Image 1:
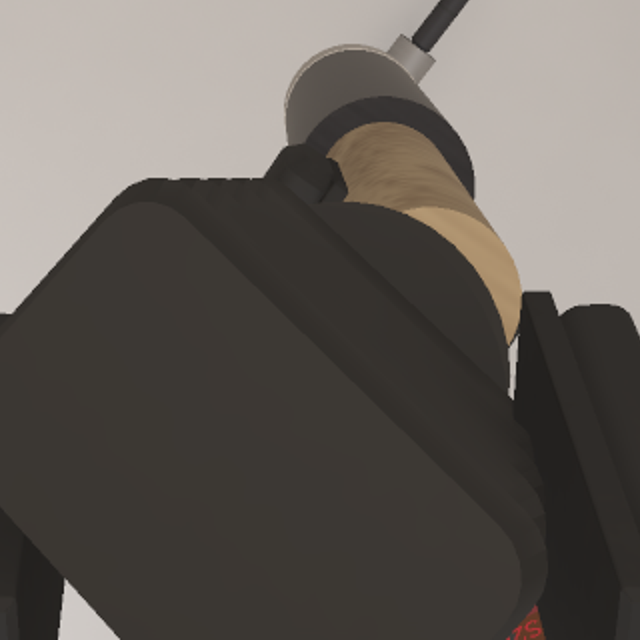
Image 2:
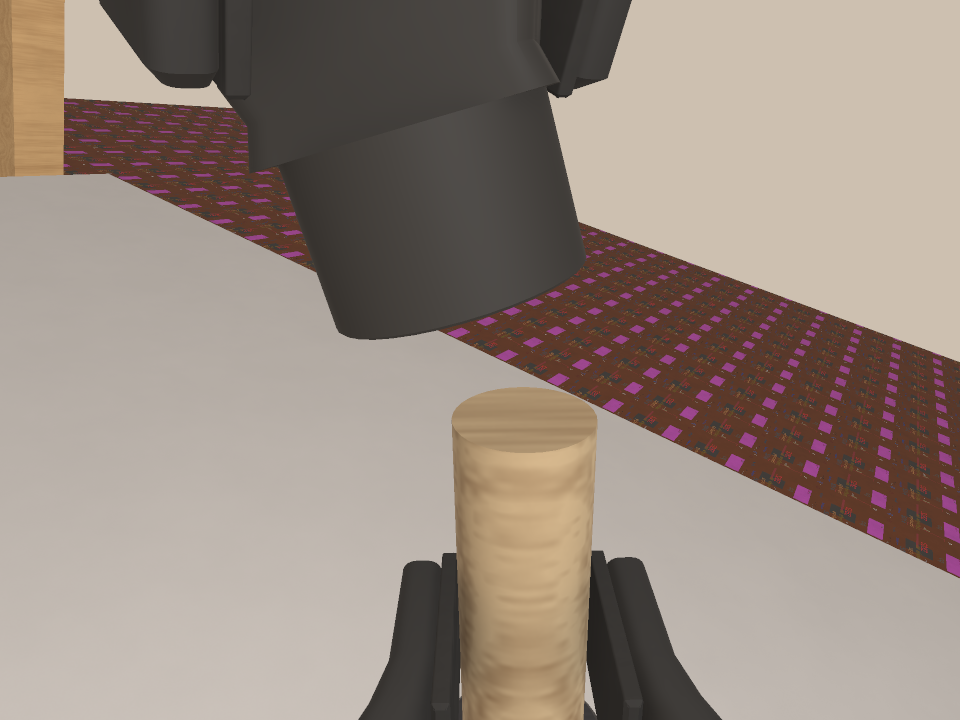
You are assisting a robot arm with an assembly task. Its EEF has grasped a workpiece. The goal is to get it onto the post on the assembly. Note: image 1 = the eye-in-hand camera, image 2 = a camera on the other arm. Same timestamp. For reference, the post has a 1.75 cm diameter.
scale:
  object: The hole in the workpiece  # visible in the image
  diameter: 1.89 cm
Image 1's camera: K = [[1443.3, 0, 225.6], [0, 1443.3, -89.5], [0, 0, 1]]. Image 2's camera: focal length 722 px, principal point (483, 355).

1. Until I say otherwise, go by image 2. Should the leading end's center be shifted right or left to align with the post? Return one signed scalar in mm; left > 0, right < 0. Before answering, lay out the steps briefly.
Leading end at (460, 290), post at (524, 417)
Gap along the axis ≈ 17.6 mm
Pushed straight on, it lands at (465, 440)
Its miss has a component of 59.0 px left
Scale that way ≈ 8.58 px/mm
Offset = 59.0 / 8.58 = 6.9 mm
Answer: -6.9

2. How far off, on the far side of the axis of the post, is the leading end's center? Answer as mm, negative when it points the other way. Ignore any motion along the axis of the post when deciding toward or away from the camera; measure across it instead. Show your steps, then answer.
Image 2: leading end at (460, 290), post at (524, 417)
Image 1: leading end at (348, 363), post at (430, 298)
Let g be the gap along the axis, d the offset away from image 2's camera, and s the offset to the right in image 2
s ≈ -6.9 mm
In image 2 it looks 13.0 mm out along the axis: 0.89 g + 0.45 d + 0.02 s = 13.0
In image 1 it looks -8.4 mm across the axis (right is positive): 0.85 d + 0.53 s = -8.4
Solving: g = 17.6 mm, d = -5.6 mm
Answer: -5.6

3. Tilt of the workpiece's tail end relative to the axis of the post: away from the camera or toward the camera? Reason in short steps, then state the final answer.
If it were straight, the workpiece would be seen about 73° from end-on
It's seen about 77° from end-on
Its tail end leans 77 - 73 = 4° away from the camera, so its leading end points toward the camera
Answer: away
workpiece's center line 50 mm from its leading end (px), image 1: (228, 487)
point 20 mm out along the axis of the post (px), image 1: (458, 366)
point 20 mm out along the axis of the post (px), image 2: (525, 253)
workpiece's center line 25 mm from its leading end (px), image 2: (386, 38)
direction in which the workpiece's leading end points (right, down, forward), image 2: [0.27, 0.91, 0.31]
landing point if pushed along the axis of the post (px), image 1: (337, 304)
